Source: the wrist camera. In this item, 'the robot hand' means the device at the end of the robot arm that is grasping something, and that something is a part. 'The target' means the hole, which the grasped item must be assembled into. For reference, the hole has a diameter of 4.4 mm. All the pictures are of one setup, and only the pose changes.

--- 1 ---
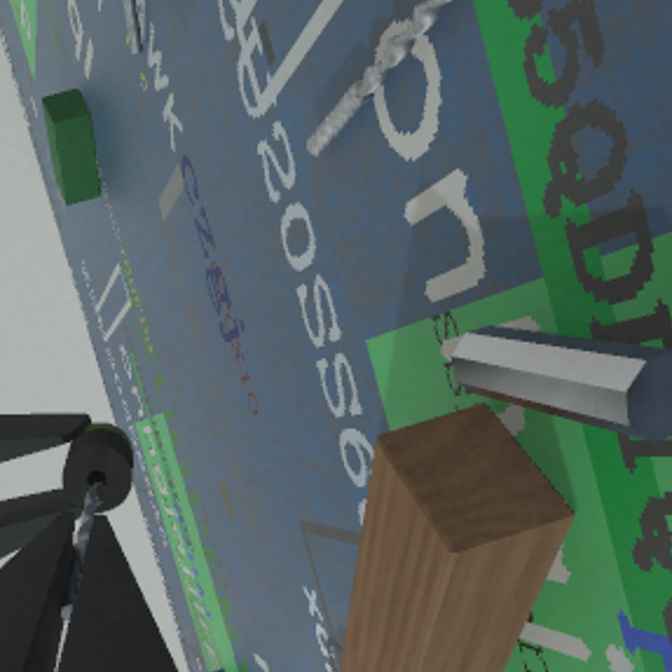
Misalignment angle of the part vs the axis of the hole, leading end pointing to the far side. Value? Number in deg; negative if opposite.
-4
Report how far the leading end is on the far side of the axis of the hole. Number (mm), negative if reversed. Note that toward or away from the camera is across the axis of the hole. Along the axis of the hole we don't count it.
2
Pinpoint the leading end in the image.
(96, 487)

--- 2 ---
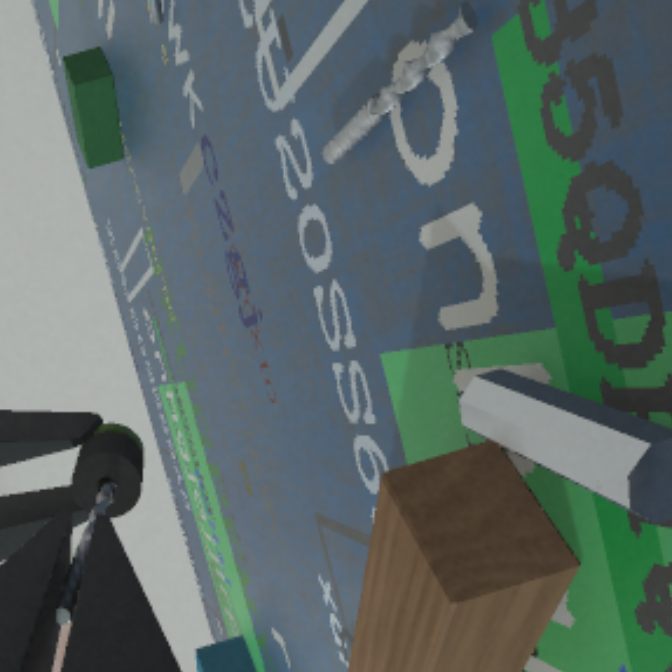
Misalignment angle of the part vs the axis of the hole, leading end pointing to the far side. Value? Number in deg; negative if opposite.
-2
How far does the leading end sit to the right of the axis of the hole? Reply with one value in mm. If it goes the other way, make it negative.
1
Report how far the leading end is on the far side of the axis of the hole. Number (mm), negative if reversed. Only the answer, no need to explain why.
-1
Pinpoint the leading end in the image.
(111, 484)

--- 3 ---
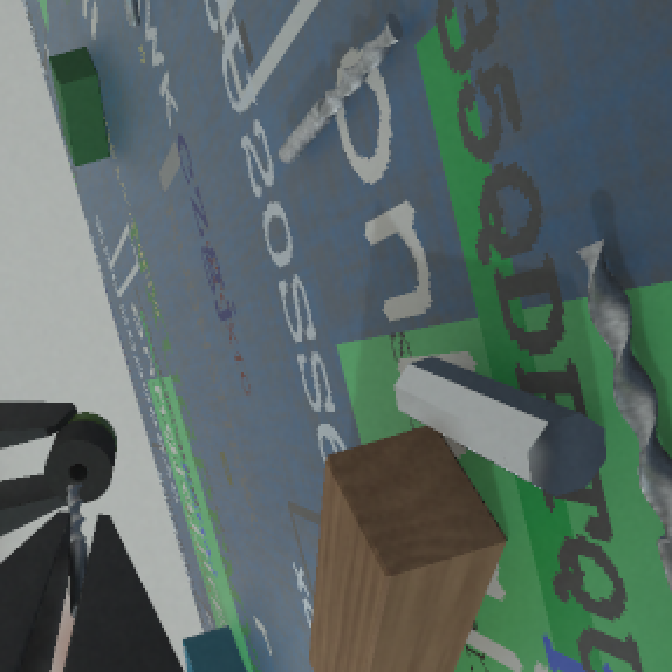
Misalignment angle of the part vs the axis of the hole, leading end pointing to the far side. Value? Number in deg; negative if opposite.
2
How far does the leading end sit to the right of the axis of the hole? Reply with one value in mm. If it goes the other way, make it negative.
0
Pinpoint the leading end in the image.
(74, 486)
